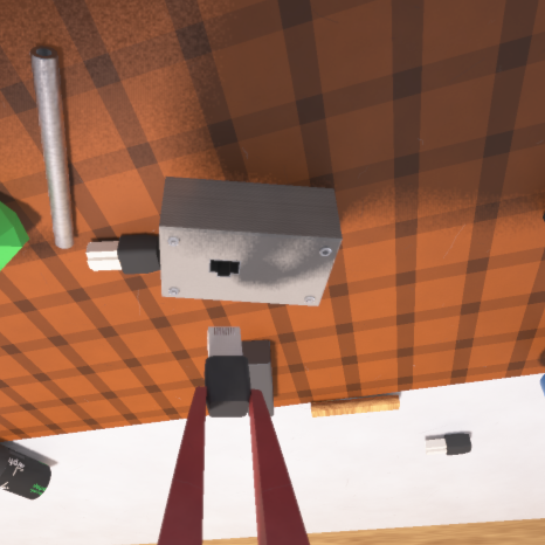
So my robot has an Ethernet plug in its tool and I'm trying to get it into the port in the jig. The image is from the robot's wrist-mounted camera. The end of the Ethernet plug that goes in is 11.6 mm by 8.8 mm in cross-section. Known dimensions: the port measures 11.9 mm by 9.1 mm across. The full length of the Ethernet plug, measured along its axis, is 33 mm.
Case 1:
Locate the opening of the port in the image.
(224, 266)
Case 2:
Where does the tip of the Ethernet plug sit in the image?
(223, 331)
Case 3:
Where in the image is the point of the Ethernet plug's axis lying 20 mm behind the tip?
(226, 377)
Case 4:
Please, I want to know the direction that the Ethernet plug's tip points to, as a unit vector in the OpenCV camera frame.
[-0.05, -0.83, 0.56]
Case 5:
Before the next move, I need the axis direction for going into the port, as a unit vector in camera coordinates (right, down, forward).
[0.02, -0.83, 0.56]
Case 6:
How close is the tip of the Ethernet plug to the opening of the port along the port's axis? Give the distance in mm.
34 mm
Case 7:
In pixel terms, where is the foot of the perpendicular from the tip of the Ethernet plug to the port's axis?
(223, 331)
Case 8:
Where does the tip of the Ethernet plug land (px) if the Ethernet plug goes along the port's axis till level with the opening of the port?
(224, 266)
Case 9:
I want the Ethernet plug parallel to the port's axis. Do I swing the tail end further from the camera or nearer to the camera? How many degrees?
0.1 degrees nearer
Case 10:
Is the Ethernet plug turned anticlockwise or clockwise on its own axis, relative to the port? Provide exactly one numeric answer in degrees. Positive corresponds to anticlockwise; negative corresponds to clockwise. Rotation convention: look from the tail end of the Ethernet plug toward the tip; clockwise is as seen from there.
0.0
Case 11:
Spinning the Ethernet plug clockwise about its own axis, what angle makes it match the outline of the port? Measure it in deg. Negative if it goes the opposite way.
0.0
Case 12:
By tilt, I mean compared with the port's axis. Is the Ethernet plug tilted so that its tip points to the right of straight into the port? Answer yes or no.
no
